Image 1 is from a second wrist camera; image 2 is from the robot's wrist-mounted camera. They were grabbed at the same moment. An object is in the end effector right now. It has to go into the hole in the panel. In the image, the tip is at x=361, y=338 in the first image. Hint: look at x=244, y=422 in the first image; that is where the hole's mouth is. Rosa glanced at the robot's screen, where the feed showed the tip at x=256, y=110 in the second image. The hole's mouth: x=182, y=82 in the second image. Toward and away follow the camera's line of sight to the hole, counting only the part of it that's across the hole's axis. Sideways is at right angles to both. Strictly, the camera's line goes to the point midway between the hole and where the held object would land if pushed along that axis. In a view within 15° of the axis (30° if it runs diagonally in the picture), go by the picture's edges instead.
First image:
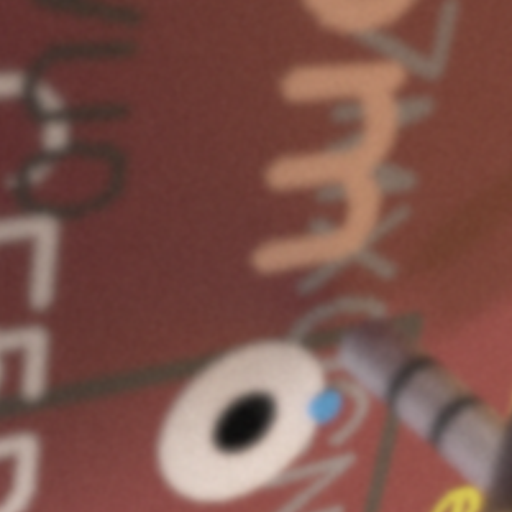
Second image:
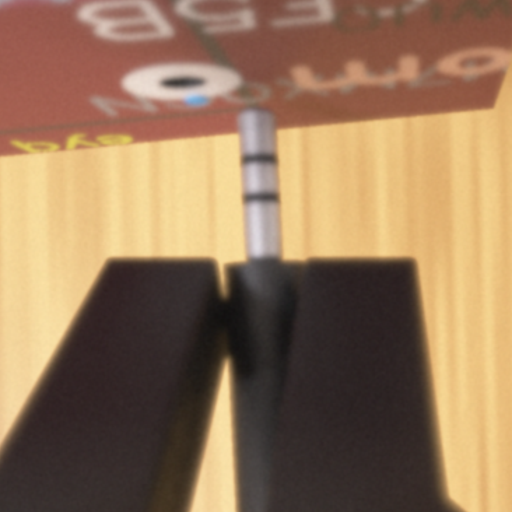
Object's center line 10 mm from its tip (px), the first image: x=484, y=447
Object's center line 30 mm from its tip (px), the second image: x=273, y=436
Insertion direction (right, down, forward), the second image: [-0.10, -1.00, 0.01]
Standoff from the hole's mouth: 1.7 mm
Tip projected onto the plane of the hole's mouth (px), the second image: x=255, y=92
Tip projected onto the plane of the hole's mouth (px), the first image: x=341, y=321
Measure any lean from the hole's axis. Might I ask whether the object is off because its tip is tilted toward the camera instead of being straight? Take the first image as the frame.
Yes
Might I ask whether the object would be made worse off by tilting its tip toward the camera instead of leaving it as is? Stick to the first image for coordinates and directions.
Yes
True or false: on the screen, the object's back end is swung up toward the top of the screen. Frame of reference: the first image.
False
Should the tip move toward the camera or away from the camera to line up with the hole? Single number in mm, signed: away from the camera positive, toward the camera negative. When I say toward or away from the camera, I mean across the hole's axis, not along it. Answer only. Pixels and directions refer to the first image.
-0.1
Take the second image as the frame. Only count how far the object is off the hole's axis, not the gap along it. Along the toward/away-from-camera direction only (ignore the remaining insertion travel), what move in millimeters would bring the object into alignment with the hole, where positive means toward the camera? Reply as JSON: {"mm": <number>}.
{"mm": 4.1}
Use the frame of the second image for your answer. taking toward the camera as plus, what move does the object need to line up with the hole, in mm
+4.1 mm
